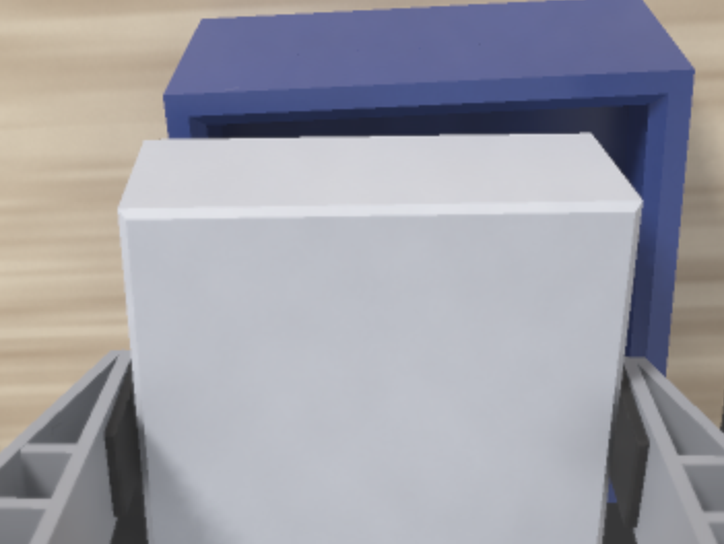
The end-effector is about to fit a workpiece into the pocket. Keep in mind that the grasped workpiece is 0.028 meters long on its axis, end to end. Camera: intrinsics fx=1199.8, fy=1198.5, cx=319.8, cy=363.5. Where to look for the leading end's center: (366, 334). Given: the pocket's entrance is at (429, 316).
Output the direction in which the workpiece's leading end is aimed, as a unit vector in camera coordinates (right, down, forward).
[-0.02, -0.46, 0.89]

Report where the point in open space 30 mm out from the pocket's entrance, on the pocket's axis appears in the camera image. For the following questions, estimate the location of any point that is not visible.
(437, 429)

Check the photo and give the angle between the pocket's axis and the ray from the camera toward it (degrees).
28°

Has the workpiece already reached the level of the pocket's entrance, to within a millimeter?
No

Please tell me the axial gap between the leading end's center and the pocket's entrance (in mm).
6.4 mm

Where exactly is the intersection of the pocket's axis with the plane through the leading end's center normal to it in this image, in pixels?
(430, 337)

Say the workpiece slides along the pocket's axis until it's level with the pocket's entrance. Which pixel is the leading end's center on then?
(366, 313)

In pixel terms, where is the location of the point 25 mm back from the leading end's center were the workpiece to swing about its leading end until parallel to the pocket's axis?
(363, 432)

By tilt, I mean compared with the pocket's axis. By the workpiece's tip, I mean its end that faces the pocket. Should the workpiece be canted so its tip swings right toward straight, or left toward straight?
Right

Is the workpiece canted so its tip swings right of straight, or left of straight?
Left

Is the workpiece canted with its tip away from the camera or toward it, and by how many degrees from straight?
Tip away from the camera, 3°

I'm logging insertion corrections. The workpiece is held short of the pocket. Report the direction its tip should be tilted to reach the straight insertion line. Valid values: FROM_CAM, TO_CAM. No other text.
TO_CAM

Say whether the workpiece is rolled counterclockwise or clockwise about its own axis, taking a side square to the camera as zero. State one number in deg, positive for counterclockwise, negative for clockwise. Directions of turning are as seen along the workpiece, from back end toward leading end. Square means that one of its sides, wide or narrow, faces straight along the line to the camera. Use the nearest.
-7

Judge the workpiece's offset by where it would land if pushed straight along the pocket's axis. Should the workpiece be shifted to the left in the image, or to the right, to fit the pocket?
It should be shifted to the right.

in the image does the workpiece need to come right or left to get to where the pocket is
right

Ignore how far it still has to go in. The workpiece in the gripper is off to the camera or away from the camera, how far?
To the camera, 0.7 mm.

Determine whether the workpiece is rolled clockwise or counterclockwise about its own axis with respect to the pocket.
Clockwise

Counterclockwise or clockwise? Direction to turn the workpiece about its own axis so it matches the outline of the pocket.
Counterclockwise
